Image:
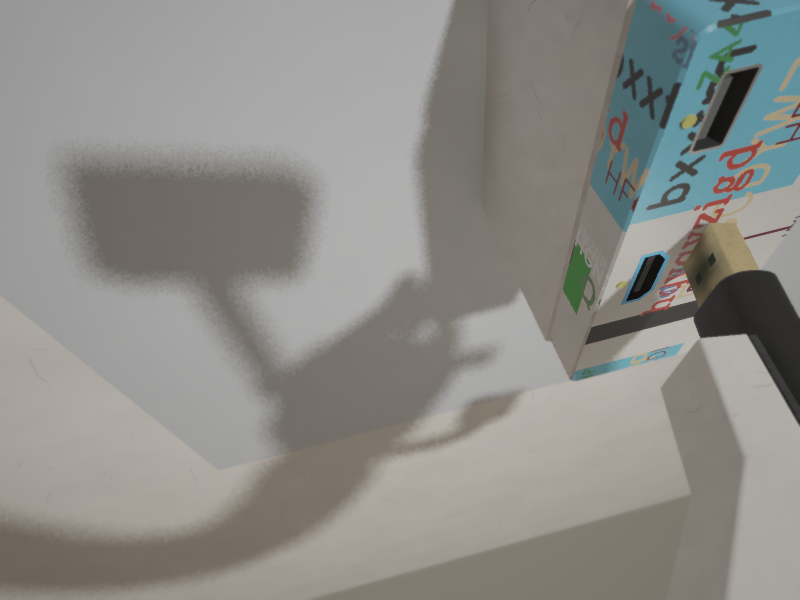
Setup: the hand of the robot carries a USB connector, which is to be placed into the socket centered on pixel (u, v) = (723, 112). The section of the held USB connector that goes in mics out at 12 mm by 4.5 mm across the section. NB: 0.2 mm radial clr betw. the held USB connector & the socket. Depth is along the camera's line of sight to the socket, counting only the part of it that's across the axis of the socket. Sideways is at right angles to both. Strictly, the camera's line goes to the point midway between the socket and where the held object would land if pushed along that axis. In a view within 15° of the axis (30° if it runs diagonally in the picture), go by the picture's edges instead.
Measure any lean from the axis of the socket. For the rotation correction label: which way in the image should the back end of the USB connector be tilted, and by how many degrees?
Right, 10°
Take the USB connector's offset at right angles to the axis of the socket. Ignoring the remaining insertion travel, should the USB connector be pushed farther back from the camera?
No.
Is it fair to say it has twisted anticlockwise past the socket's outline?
No
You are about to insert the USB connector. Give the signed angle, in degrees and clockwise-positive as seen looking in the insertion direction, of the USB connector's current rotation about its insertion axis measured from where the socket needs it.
+3°
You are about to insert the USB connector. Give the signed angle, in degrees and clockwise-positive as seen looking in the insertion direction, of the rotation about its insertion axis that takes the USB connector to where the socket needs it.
-3°
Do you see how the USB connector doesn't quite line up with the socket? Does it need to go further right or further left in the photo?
It needs to go further right.
